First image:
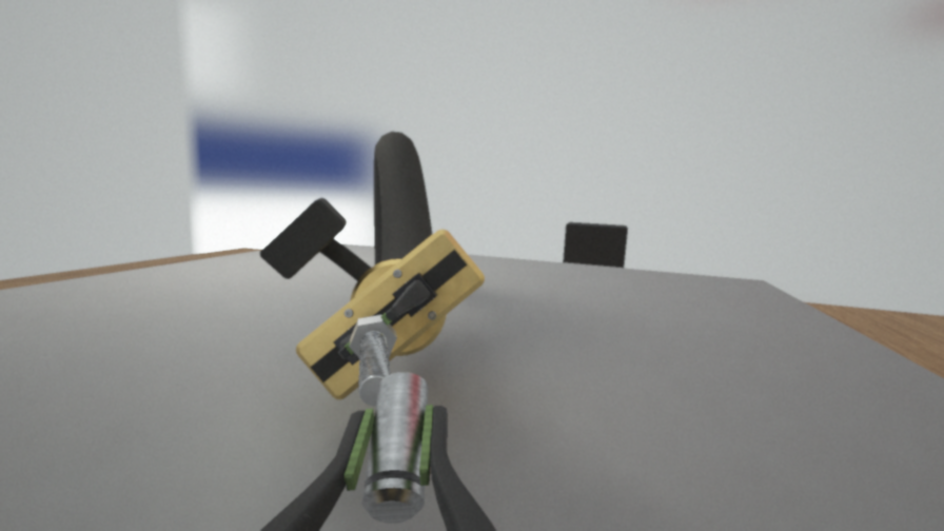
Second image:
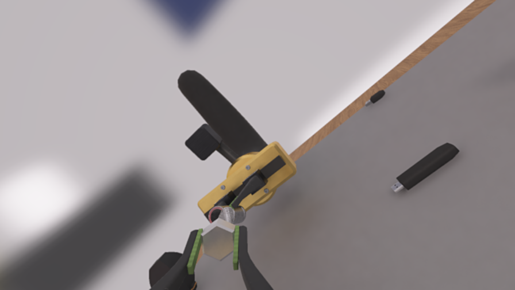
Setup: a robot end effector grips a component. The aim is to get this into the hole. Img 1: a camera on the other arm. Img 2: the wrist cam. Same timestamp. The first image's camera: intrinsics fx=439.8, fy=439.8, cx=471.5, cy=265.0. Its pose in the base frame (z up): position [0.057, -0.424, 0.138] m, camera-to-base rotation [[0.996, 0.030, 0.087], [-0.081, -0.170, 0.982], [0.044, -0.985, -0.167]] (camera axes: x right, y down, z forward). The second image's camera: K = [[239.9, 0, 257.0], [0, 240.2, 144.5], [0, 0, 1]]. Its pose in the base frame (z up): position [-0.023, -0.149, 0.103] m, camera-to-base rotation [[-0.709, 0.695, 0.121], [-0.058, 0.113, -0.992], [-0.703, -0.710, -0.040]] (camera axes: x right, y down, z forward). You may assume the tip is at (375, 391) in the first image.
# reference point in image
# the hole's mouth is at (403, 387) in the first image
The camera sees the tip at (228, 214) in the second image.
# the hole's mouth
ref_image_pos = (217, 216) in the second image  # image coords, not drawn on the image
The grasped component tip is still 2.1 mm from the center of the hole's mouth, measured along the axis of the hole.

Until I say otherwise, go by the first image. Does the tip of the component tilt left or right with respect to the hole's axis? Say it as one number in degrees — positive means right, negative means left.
6

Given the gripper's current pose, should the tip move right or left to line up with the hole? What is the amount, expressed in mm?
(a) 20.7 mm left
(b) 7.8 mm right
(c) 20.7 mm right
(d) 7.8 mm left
b

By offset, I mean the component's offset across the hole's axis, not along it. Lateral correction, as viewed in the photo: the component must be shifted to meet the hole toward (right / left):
Right

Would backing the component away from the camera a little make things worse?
Yes

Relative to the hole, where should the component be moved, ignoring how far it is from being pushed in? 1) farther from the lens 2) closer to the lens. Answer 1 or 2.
2

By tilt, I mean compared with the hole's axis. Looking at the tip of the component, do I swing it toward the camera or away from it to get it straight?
Away

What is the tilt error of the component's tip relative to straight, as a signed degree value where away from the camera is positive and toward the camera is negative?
-25°
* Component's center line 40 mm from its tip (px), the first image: (373, 342)
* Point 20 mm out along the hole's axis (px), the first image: (408, 337)
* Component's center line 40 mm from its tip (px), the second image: (220, 236)
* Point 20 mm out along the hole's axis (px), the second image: (200, 219)
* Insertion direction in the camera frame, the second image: [0.36, 0.21, 0.91]
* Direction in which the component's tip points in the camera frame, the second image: [-0.03, 0.01, 1.00]
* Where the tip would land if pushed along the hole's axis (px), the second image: (229, 213)
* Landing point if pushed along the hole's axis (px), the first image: (374, 397)

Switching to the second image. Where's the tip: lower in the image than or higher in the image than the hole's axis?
Higher

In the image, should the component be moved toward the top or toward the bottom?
Bottom

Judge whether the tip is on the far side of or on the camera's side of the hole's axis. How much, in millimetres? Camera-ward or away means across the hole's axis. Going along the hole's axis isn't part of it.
Camera's side, 9.4 mm

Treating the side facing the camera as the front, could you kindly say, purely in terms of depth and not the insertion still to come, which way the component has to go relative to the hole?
Toward the back

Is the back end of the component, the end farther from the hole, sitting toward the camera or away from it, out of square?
Toward the camera
